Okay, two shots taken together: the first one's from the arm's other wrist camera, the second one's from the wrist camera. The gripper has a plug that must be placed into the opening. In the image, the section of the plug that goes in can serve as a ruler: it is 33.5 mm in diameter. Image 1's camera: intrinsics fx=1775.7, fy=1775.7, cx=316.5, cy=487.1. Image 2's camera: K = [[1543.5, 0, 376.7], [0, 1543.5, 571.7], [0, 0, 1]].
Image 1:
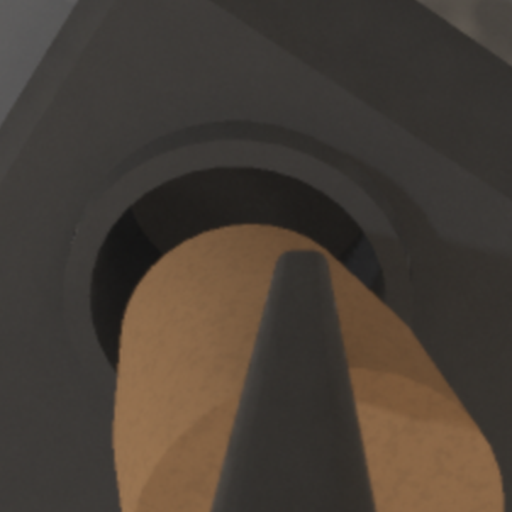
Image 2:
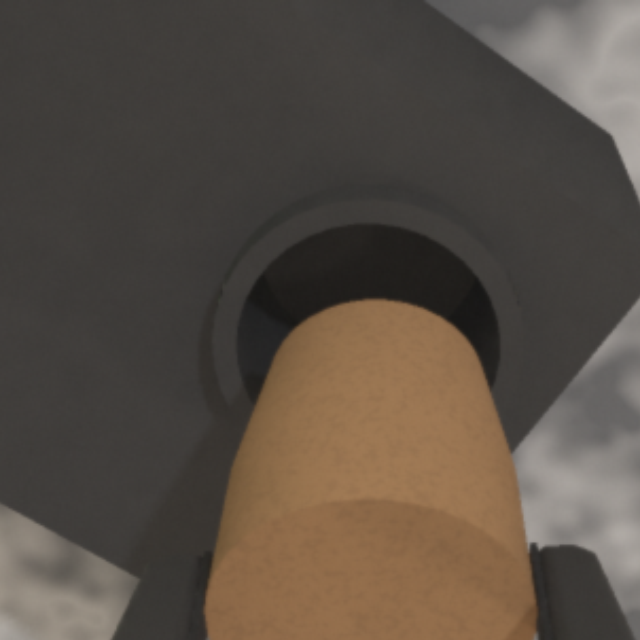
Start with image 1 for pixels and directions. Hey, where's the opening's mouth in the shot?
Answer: (238, 305)
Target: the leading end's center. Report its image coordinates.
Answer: (242, 336)
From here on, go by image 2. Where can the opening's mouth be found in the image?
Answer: (368, 351)
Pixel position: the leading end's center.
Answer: (376, 389)
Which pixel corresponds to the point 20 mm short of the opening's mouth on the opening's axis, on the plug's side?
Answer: (367, 420)
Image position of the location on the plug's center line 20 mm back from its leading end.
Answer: (373, 496)
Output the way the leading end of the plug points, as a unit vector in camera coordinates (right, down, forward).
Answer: [0.02, -0.71, 0.71]
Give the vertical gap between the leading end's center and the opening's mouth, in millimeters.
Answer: 9.7
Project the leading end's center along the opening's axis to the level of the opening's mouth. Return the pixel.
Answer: (376, 357)
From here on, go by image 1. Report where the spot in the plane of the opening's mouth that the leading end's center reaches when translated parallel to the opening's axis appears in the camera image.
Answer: (245, 297)
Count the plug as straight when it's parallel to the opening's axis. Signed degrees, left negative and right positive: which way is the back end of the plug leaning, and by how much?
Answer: +13°
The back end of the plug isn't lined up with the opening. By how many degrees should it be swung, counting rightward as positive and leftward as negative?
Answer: -13°
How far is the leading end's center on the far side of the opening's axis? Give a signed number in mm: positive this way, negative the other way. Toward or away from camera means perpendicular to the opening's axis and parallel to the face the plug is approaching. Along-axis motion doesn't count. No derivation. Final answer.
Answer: -1.2
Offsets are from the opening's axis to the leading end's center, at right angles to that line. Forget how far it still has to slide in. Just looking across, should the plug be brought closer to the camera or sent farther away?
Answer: farther away
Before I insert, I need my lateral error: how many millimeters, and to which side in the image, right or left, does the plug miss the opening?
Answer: 0.7 mm, right
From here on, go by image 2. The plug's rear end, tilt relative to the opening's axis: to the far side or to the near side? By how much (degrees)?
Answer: 13 degrees to the far side
